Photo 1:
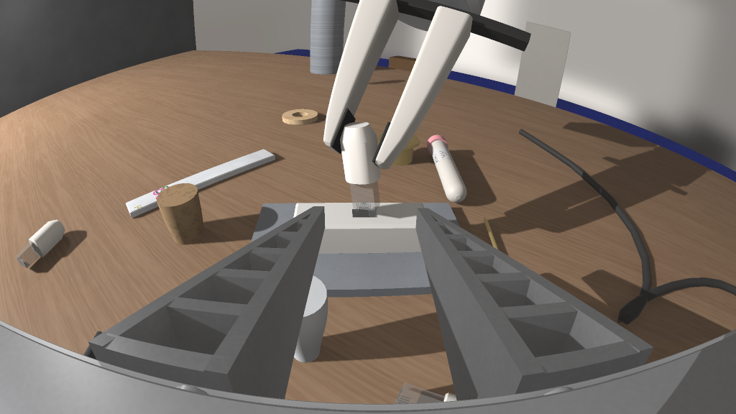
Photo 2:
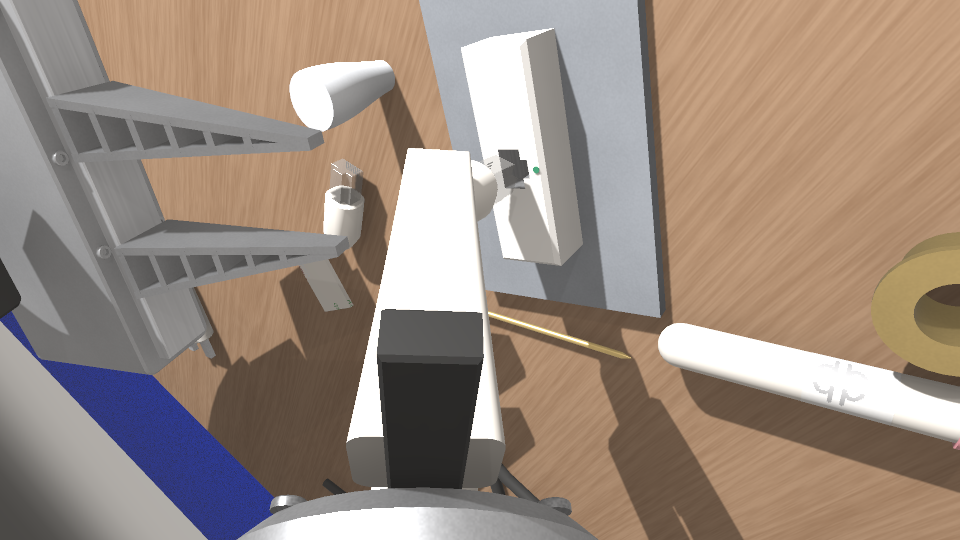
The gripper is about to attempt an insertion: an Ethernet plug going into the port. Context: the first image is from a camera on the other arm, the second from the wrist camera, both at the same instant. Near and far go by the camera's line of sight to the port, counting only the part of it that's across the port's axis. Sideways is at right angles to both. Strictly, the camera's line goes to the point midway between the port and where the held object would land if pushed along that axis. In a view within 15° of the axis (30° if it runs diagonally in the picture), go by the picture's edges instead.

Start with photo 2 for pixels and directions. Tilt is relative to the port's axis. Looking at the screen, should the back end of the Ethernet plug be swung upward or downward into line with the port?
downward
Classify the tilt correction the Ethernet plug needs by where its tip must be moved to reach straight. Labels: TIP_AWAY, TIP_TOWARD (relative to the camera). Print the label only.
TIP_TOWARD
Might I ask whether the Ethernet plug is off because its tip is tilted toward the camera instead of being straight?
No
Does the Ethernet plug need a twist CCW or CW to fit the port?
It needs a 26° twist CCW.
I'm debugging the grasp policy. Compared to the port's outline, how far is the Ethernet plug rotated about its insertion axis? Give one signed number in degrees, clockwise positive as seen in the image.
26°
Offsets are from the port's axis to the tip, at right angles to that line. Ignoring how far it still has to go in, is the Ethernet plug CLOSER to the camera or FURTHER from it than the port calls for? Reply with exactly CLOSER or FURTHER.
FURTHER
